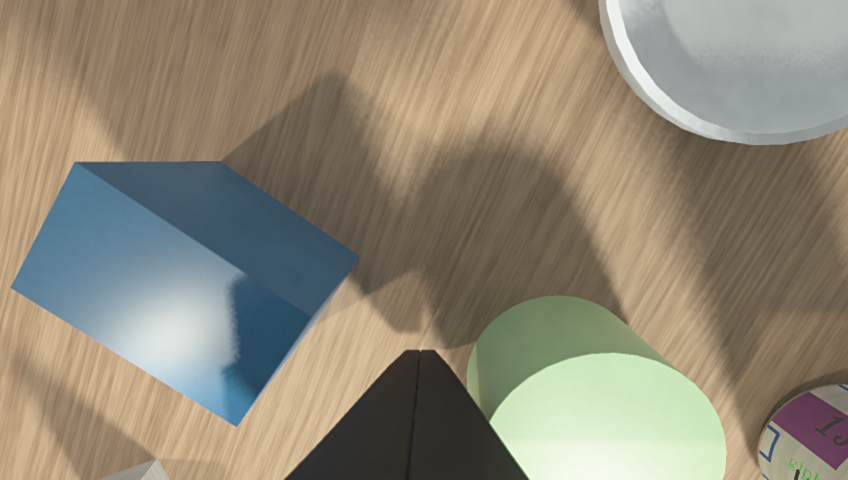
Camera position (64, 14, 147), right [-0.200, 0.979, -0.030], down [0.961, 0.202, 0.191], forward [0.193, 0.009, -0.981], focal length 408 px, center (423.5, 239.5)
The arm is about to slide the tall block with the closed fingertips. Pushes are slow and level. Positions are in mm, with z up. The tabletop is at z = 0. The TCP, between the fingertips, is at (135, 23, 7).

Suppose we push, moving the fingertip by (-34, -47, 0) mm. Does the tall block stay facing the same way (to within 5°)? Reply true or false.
false

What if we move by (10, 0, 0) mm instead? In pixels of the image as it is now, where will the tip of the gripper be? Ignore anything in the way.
(416, 380)
